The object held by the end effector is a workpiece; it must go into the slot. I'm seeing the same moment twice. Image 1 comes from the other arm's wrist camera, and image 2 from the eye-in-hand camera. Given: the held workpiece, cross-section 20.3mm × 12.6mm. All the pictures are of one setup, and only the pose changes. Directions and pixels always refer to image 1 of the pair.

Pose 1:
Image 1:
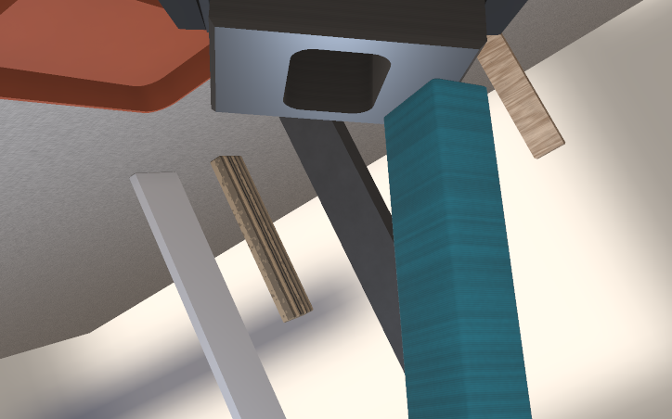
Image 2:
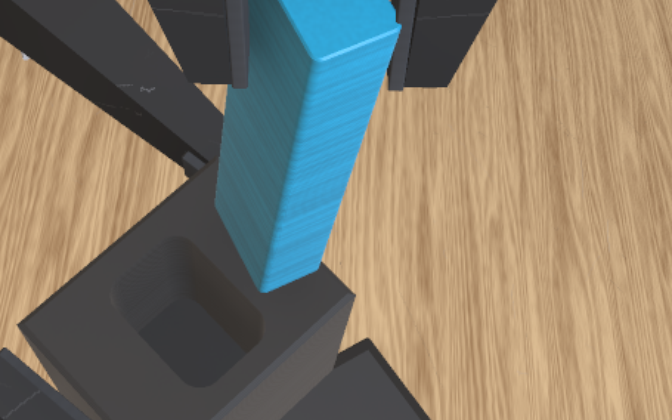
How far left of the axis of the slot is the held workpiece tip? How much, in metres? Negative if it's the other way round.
-0.0195
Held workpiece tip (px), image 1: (433, 102)
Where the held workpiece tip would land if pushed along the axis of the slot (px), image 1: (432, 91)
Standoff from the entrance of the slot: 0.0025 m

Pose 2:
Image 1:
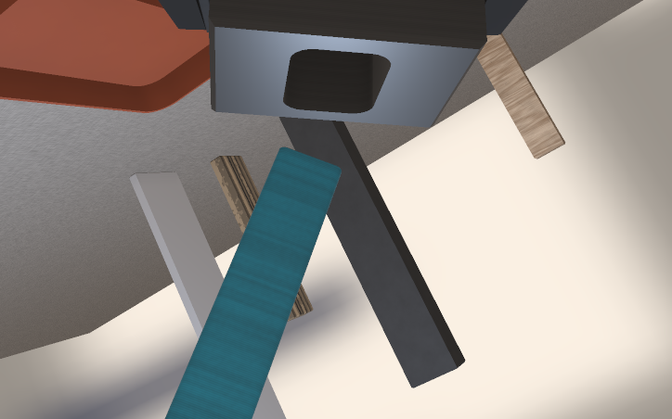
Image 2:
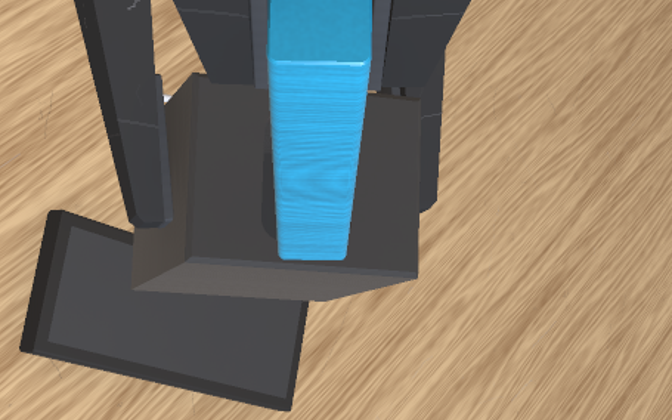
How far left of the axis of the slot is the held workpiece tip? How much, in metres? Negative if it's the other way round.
0.0053
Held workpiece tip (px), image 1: (304, 180)
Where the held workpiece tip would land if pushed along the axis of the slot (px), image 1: (307, 102)
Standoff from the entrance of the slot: 0.0172 m

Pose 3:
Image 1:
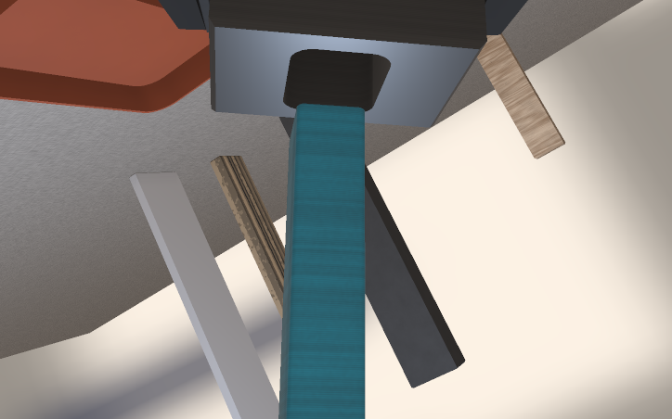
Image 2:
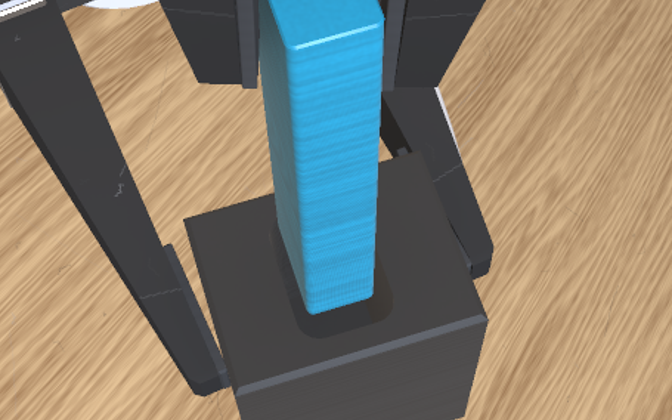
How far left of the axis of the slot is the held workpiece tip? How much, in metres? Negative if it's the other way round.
0.0016
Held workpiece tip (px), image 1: (325, 126)
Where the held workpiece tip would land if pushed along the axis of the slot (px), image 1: (326, 86)
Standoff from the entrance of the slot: 0.0085 m
